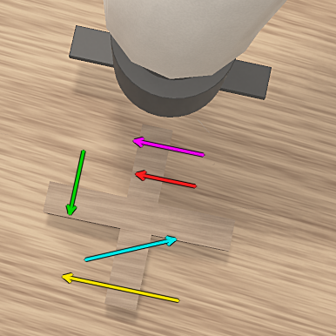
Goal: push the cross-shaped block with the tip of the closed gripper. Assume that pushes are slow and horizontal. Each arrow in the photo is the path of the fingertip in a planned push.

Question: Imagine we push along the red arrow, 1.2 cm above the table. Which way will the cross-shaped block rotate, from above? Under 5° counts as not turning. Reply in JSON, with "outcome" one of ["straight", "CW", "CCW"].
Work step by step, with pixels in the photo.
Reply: The push goes from (194, 186) to (137, 174).
In the photo, it goes mostly left.
The center of mass is at (139, 216).
The push's line passes above the center of mass.
Pushing left, above the center of mass, turns it counterclockwise.
Answer: {"outcome": "CCW"}
